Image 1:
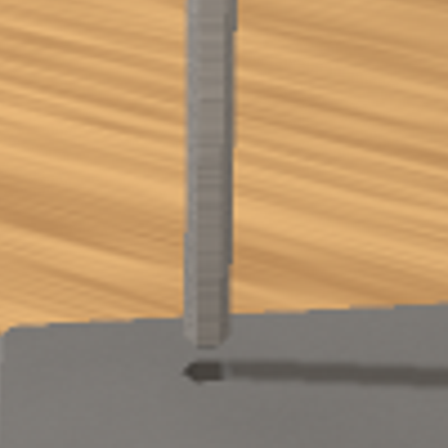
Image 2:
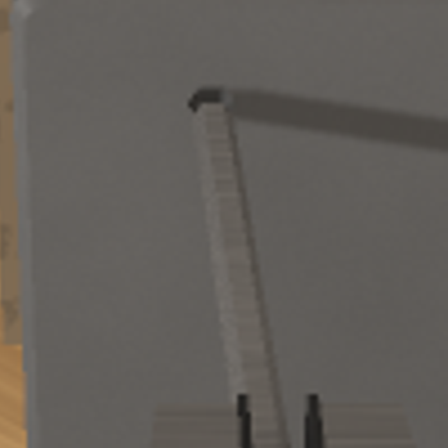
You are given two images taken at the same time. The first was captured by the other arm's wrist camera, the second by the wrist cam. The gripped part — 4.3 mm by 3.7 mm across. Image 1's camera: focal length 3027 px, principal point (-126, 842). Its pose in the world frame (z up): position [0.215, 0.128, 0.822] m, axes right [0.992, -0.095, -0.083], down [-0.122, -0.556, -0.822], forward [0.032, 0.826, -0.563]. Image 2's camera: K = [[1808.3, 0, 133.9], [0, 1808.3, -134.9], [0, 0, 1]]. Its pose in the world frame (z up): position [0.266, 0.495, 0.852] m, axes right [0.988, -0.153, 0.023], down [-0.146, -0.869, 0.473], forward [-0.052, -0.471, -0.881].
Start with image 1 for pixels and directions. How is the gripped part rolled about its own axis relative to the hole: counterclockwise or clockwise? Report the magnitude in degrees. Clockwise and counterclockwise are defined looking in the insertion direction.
Can't tell exactly from this view: probably between 24 degrees clockwise and 8 degrees counterclockwise. I'd look again from closer, or from another side.

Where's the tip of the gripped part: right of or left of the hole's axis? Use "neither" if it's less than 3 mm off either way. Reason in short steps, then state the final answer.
Tip at (207, 339), hole at (209, 370)
Gap along the axis ≈ 3.0 mm
Pushed straight in, it lands at (207, 368)
Its miss has a component of 1.4 px left
Scale that way ≈ 10.79 px/mm
Offset = 1.4 / 10.79 = 0.1 mm
Answer: neither

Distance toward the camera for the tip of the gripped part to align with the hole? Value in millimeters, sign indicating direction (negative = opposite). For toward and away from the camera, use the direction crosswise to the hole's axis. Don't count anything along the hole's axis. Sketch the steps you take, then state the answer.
Image 1: tip at (207, 339), hole at (209, 370)
Image 2: tip at (212, 115), hole at (211, 104)
Let g be the gap along the axis, d the offset away from image 1's camera, and s the offset to the right in image 1
s ≈ -0.1 mm
In image 1 it looks 2.9 mm out along the axis: 0.9 g + 0.44 d = 2.9
In image 2 it looks 1.2 mm out along the axis: 0.59 g - 0.8 d + 0.1 s = 1.2
Solving: g = 2.9 mm, d = 0.6 mm
Answer: 0.6
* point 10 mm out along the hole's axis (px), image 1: (206, 271)
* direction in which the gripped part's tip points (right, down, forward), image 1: [0.05, 0.82, 0.57]
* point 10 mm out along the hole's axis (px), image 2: (217, 162)
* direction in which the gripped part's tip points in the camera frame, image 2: [-0.06, -0.48, 0.87]
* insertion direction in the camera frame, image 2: [-0.02, -0.47, 0.88]
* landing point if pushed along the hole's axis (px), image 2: (210, 99)

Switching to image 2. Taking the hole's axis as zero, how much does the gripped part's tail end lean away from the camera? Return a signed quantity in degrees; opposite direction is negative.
1
